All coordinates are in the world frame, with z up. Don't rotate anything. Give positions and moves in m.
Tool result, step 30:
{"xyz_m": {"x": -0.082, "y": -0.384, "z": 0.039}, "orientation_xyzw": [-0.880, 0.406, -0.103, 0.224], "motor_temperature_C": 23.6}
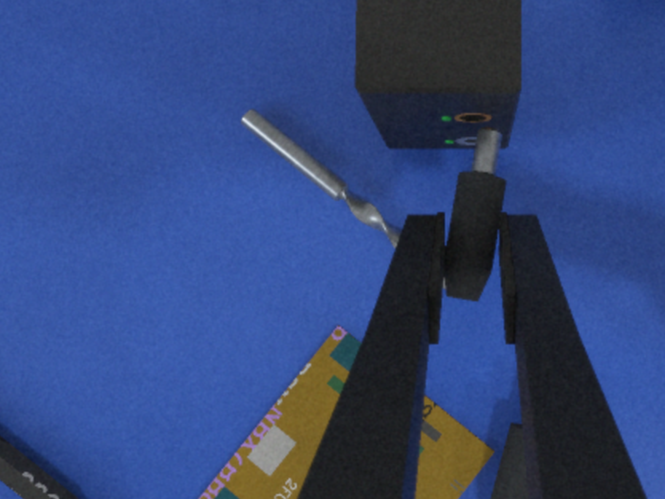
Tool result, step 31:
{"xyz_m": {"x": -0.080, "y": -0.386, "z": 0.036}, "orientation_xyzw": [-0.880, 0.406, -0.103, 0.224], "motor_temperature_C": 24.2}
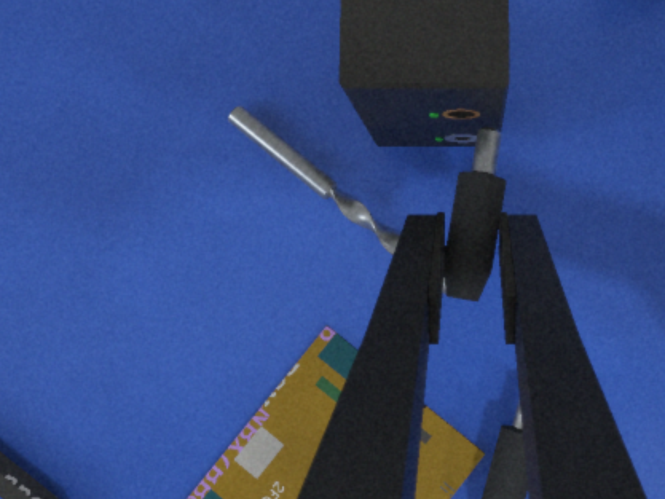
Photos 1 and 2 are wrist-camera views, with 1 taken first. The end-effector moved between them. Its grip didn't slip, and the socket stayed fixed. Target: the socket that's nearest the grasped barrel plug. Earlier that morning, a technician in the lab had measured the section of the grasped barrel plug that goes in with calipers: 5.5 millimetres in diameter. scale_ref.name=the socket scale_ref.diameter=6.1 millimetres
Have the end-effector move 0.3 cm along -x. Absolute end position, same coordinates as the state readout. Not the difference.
{"x": -0.083, "y": -0.386, "z": 0.036}
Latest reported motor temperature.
24.2 C
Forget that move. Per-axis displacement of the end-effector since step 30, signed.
{"x": 0.002, "y": -0.002, "z": -0.003}
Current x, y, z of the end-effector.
{"x": -0.080, "y": -0.386, "z": 0.036}
